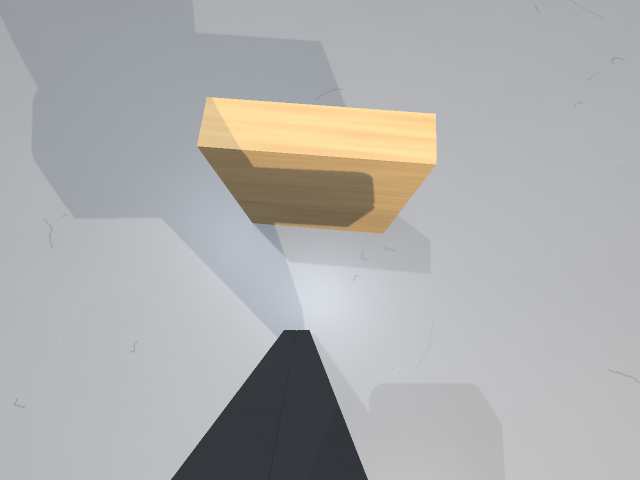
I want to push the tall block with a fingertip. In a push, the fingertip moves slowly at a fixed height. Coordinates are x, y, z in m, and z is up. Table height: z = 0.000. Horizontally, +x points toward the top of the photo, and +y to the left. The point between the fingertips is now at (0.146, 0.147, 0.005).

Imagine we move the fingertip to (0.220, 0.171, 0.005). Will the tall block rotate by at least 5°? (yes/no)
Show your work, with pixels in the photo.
The push goes from (297, 339) to (252, 184).
In the photo, it goes mostly up.
The center of mass is at (318, 183). Projected to the push's height, it's at (318, 210).
The push's line passes left of the center of mass.
Pushing up, left of the center of mass, turns it clockwise.
Answer: yes
